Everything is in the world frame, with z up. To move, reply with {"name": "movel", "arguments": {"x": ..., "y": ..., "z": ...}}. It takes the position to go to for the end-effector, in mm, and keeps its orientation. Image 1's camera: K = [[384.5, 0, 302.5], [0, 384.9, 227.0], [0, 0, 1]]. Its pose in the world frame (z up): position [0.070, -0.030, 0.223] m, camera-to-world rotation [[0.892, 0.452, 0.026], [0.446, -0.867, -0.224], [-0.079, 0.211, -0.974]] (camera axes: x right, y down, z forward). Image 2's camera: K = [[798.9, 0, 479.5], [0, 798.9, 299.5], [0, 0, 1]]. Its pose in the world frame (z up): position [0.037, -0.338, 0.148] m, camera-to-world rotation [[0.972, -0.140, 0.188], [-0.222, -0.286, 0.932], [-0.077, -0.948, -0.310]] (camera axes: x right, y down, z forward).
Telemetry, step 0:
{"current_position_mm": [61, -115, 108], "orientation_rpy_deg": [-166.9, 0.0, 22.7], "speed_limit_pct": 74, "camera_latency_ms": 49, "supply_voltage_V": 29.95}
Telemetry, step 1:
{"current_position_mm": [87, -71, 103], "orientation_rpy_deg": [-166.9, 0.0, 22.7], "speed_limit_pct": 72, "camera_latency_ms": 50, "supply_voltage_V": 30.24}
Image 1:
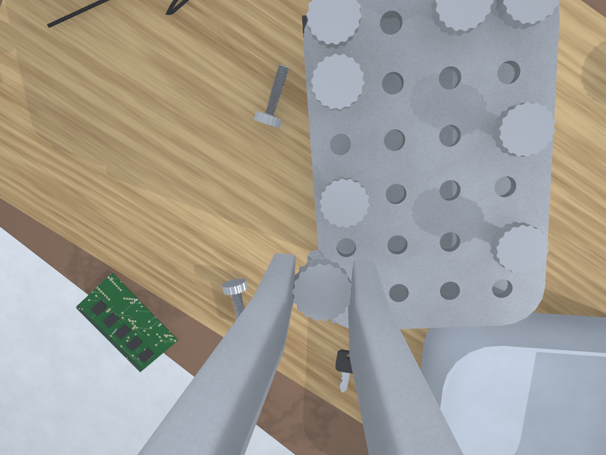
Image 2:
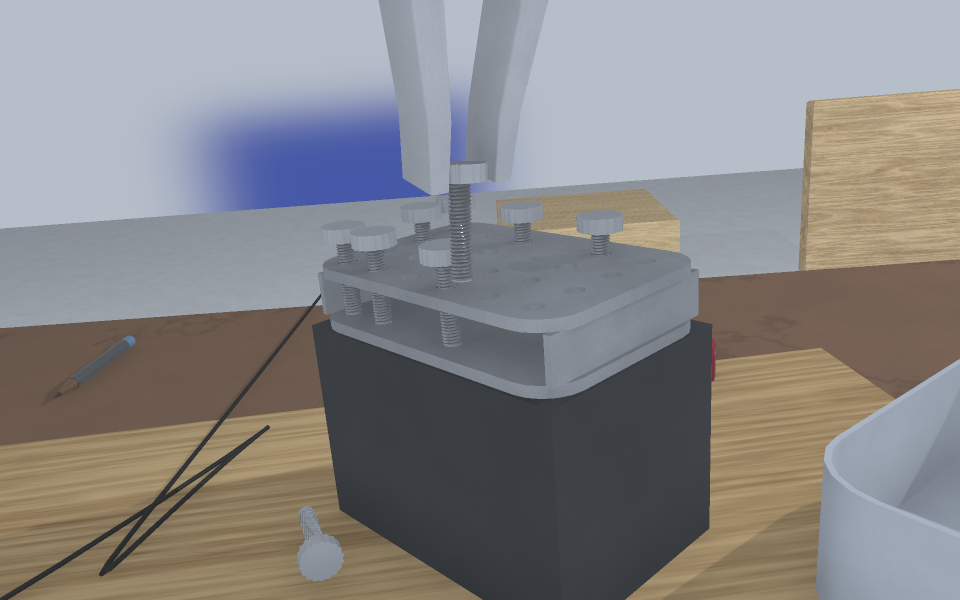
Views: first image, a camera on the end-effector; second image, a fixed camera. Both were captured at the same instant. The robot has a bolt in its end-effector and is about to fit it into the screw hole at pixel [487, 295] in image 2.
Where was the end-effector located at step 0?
[61, -115, 108]

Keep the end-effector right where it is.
{"name": "movel", "arguments": {"x": 87, "y": -71, "z": 103}}
